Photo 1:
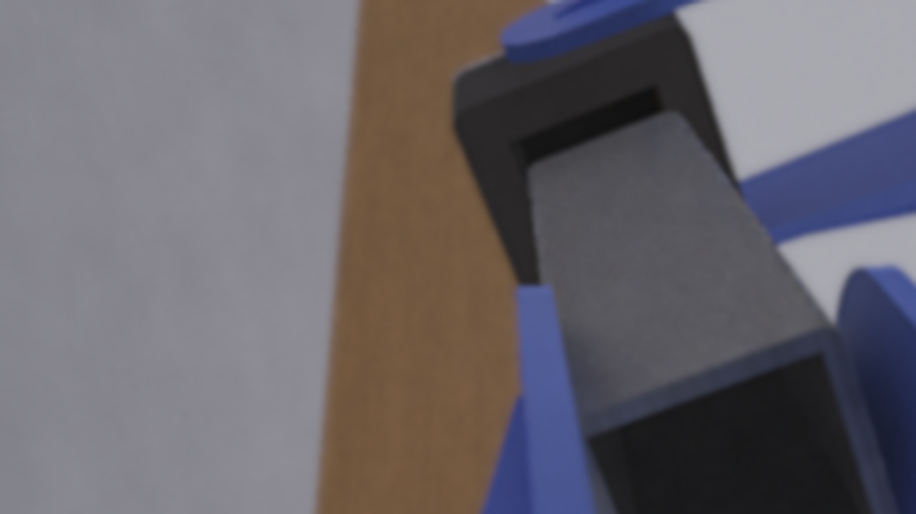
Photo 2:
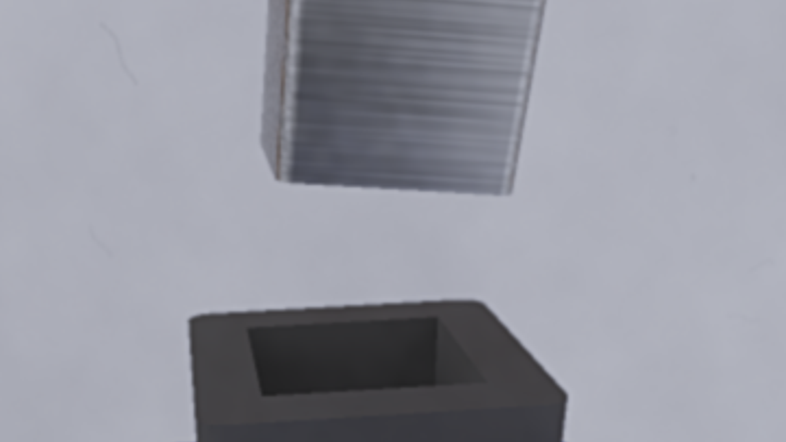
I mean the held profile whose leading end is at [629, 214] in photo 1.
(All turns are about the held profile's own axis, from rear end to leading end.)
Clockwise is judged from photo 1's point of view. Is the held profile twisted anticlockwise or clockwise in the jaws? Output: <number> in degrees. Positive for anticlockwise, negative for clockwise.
18
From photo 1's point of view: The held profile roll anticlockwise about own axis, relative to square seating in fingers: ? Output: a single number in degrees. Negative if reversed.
18
